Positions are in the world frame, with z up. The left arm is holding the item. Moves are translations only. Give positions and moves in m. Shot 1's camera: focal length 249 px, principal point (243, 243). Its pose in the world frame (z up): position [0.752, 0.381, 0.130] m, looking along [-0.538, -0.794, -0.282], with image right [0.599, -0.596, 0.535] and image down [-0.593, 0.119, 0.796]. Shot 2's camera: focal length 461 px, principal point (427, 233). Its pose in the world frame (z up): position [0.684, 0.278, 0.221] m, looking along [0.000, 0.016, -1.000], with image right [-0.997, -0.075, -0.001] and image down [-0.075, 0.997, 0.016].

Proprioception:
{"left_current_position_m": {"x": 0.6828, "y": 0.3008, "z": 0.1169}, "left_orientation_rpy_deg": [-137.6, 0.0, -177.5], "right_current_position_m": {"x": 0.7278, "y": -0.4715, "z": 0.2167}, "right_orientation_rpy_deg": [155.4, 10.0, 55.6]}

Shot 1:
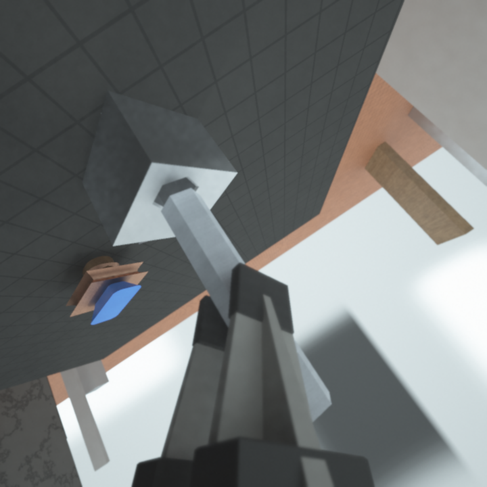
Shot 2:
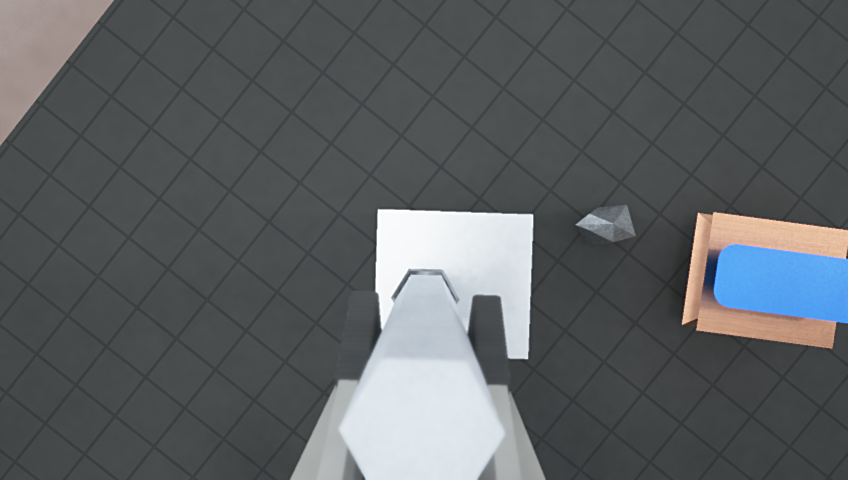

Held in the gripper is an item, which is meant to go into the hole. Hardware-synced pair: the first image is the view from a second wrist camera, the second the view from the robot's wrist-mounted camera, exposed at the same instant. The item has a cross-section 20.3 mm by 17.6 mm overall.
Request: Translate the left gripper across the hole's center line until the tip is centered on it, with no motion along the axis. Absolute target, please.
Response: {"x": 0.6829, "y": 0.3007, "z": 0.1169}
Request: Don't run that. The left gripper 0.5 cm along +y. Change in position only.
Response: {"x": 0.0000, "y": 0.0050, "z": 0.0000}
